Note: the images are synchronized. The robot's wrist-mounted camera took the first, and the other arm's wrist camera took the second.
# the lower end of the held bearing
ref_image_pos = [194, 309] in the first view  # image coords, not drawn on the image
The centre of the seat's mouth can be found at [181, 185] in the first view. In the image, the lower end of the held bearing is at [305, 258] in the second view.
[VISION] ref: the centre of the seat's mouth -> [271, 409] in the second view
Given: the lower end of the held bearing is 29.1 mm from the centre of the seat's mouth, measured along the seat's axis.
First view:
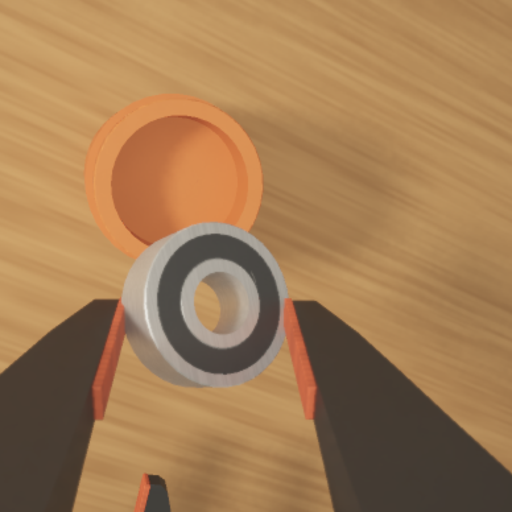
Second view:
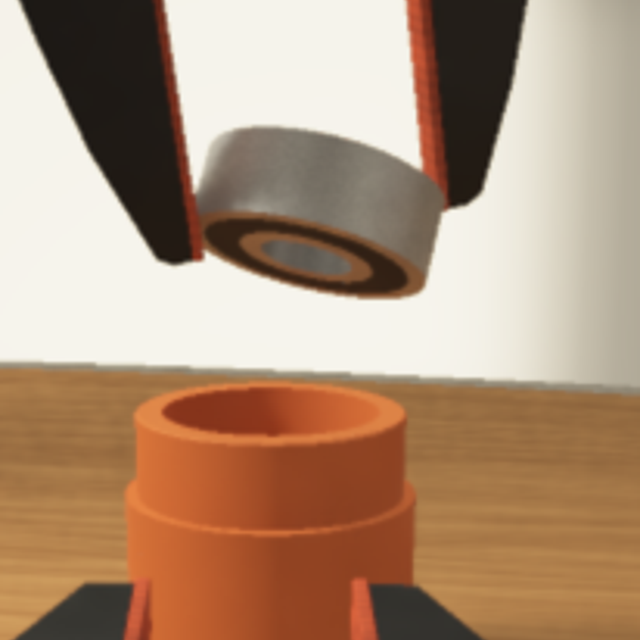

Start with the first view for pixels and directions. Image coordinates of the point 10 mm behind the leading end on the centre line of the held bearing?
[215, 304]

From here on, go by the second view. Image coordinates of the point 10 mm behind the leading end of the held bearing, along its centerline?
[321, 195]

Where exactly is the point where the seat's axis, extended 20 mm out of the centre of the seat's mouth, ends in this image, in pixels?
[271, 293]

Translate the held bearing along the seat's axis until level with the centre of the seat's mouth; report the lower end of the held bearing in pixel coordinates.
[303, 449]

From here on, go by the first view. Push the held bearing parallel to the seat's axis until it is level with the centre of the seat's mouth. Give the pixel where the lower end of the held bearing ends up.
[177, 284]

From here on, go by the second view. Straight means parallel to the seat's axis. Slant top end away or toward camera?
toward

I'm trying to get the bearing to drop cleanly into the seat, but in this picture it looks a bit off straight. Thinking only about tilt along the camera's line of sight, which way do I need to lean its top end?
Toward the camera

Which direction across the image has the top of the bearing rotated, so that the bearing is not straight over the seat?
Right

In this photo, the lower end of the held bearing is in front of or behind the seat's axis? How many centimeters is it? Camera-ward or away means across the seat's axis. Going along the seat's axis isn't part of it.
2.66 cm in front

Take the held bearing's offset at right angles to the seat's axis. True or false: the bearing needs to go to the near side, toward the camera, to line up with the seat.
False

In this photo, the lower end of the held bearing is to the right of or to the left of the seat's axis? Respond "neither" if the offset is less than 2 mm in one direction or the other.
Right

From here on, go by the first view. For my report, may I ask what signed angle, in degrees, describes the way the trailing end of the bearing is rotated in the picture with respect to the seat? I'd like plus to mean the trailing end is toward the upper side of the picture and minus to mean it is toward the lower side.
+18°

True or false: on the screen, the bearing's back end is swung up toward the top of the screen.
True

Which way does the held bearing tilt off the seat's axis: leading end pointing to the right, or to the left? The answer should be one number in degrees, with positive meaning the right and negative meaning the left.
-18

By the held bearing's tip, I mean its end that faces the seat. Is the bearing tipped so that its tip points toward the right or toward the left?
Its tip points toward the left.
